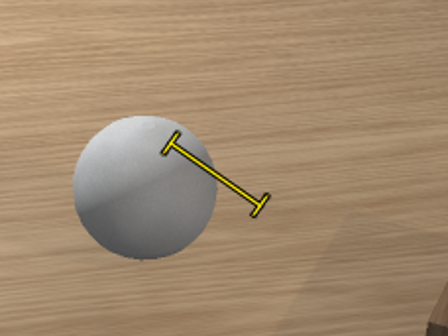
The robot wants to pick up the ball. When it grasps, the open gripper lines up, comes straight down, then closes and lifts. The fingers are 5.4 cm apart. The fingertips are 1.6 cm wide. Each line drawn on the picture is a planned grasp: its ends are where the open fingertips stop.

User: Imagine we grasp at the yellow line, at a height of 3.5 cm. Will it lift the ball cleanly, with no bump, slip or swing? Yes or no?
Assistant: No
